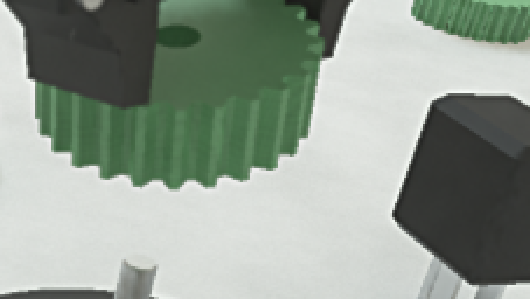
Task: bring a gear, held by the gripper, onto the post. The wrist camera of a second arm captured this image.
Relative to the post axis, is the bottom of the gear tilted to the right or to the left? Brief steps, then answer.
Bottom at (170, 113)
10 mm back along its center line: (174, 61)
If it were straight, that would be at (183, 58)
The difference has a component of 7.8 px to the left
At about 5.92 px/mm, that's 7.8 / 5.92 = 1.3 mm
Its rear end leans asin(1.3 / 10) = 7° that way, so its bottom points to the right
Answer: right
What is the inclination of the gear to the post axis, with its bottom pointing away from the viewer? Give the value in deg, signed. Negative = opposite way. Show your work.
If it were straight, the gear would be seen about 70° from end-on
It's seen about 59° from end-on
Its rear end leans 70 - 59 = 11° toward the viewer, so its bottom points away from the viewer
Answer: 11
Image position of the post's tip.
(140, 261)
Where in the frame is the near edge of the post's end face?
(139, 268)
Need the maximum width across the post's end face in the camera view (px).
31 px
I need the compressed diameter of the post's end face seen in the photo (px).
14 px
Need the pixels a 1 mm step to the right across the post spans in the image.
5.4
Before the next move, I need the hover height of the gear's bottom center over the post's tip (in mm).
29.1 mm
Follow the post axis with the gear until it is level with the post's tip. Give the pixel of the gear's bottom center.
(136, 259)
